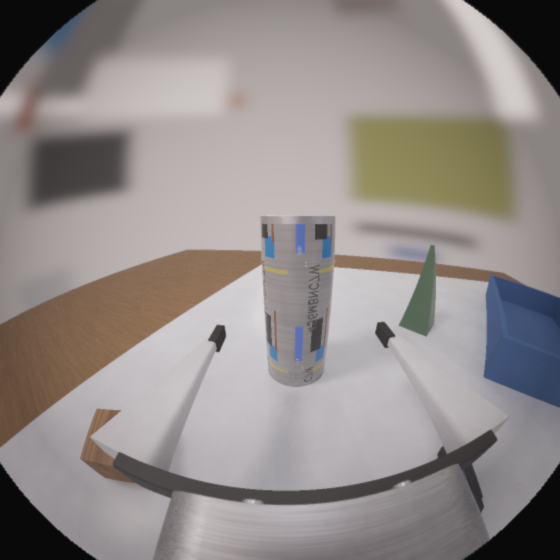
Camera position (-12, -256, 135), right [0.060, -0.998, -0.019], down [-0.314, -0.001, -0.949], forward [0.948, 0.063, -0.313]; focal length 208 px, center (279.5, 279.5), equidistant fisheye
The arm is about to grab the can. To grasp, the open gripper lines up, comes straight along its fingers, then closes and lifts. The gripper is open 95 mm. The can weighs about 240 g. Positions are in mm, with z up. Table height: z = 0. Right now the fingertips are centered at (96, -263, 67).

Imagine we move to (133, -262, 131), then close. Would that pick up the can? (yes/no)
yes
